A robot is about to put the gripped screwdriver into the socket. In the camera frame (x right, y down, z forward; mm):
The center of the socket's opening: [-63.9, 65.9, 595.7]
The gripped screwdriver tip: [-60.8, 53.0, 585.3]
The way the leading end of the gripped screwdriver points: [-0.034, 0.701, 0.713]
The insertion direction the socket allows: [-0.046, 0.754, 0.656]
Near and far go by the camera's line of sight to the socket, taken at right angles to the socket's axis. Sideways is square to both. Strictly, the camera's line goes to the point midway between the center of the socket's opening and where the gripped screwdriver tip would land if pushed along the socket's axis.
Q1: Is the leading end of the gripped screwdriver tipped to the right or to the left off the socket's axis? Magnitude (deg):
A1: 1° right
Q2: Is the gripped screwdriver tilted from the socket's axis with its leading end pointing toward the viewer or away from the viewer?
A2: away
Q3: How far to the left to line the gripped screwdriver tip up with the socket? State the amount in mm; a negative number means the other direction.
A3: +2.4
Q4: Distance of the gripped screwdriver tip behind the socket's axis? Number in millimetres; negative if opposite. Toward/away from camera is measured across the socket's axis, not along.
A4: +0.4
